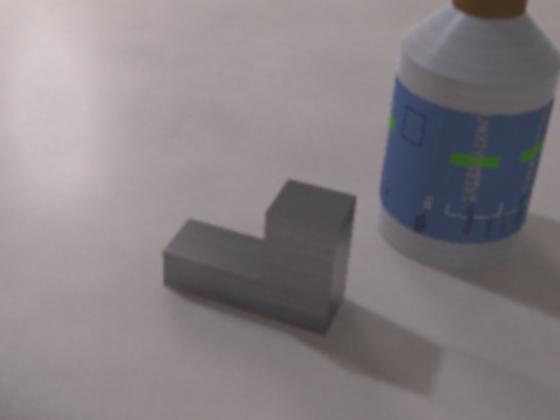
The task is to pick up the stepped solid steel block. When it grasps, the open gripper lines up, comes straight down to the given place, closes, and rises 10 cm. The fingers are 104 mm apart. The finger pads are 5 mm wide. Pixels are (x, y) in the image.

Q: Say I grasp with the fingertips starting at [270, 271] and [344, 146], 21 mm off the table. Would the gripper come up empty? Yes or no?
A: Yes
